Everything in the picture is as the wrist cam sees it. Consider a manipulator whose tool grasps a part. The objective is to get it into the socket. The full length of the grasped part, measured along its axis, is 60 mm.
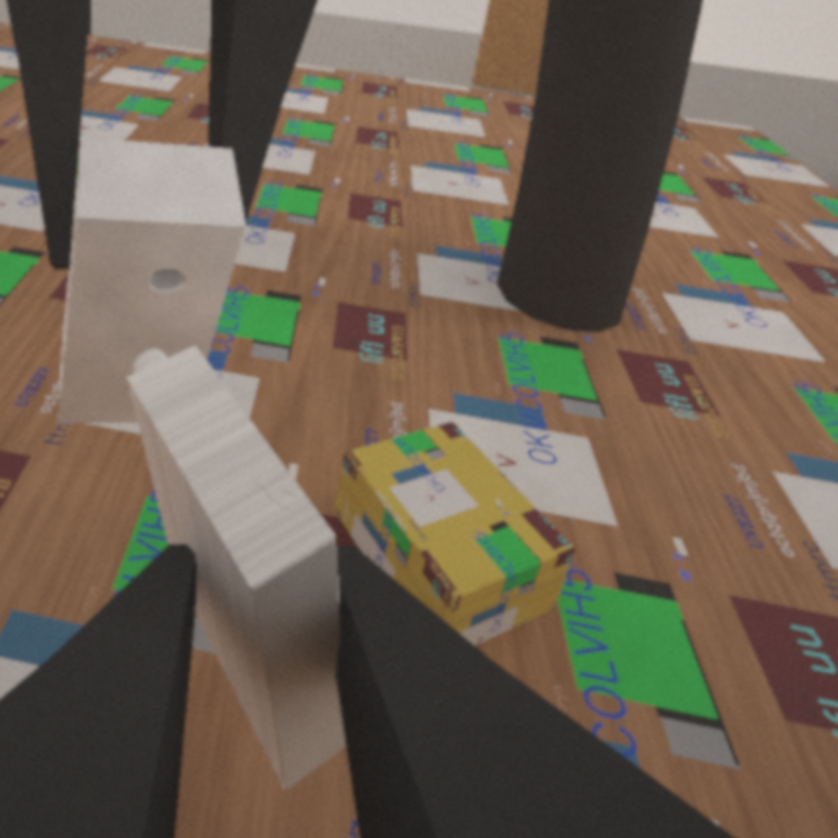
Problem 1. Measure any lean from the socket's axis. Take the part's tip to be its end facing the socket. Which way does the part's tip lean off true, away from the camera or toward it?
Away
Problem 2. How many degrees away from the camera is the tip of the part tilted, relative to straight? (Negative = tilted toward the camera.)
14°
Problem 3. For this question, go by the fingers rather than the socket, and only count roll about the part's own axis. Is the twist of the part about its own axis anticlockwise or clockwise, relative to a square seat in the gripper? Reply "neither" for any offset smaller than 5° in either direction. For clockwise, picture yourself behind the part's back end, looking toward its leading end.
anticlockwise
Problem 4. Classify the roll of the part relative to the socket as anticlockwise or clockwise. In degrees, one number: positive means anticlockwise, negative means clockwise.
+14
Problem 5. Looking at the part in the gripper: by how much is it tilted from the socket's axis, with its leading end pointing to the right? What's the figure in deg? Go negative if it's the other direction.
-21
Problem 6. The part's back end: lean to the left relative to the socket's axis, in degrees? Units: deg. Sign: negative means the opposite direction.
-21
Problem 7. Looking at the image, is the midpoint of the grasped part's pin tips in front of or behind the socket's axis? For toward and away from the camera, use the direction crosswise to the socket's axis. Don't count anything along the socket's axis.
in front
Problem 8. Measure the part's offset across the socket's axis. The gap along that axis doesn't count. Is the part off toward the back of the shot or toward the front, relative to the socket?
Toward the front
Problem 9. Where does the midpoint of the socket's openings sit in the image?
[154, 339]
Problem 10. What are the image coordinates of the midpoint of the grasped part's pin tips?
[164, 436]
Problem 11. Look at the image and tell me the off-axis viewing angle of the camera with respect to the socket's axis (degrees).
54
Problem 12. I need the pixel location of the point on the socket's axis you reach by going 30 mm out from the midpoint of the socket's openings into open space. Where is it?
[159, 444]
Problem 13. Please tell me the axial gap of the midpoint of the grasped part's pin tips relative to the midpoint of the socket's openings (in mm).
32.7
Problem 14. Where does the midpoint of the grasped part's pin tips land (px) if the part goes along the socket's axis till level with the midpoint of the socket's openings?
[158, 320]
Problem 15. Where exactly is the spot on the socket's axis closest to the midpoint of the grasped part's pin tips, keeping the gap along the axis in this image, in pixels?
[160, 454]
